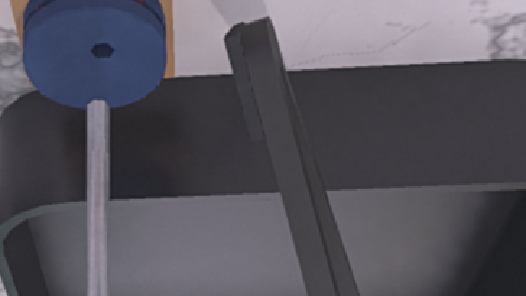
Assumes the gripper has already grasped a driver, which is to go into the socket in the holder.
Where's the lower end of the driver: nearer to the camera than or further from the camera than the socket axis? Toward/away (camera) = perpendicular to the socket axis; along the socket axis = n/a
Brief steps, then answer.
Leading end at (98, 104), socket at (102, 50)
Gap along the axis ≈ 9.9 mm
Pushed straight in, it lands at (98, 55)
Its miss has a component of 4.9 px further from the camera
Scale that way ≈ 3.88 px/mm
Offset = 4.9 / 3.88 = 1.3 mm
Answer: Further
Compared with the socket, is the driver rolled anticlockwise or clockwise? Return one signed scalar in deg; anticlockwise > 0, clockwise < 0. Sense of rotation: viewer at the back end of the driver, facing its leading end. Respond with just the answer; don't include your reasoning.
-14
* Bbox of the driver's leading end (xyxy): [88, 98, 108, 110]
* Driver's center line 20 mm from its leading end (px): (98, 209)
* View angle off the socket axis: 51°
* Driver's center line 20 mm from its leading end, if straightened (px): (98, 209)
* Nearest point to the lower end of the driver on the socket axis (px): (102, 100)
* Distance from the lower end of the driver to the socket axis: 1.5 mm
